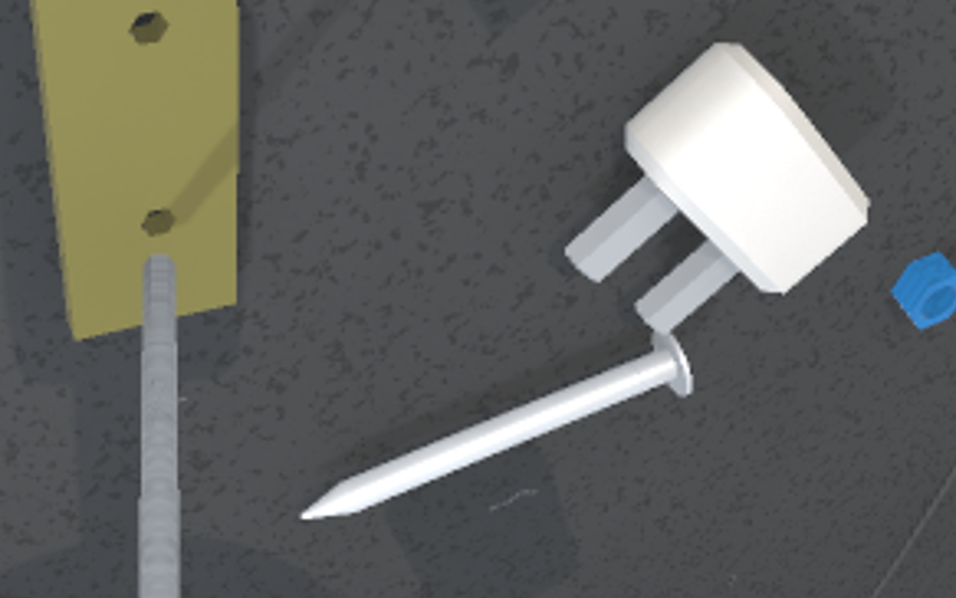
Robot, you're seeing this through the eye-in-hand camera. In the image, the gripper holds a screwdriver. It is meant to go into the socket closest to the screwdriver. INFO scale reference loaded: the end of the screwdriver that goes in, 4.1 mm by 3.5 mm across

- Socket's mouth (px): (158, 222)
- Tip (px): (159, 263)
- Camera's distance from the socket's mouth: 17.7 cm
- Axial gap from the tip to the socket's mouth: 4.9 mm
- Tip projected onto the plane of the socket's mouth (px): (148, 240)

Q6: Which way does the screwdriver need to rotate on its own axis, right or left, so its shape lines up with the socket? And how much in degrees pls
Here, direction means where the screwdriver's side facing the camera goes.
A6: Unclear from this view: somewhere between 30 deg left and 3 deg right. A closer look or another angle would help.

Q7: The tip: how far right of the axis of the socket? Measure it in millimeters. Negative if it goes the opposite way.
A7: -2.2

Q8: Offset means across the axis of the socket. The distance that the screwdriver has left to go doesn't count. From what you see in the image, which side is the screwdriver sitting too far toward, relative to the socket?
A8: The left

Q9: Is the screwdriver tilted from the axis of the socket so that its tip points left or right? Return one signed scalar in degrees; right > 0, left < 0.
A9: 16

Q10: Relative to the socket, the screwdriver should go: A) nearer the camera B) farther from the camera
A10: A

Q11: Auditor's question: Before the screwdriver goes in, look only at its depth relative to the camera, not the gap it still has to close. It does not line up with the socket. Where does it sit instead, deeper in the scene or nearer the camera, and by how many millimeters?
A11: Deeper in the scene, 2.0 mm
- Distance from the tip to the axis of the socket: 3.0 mm
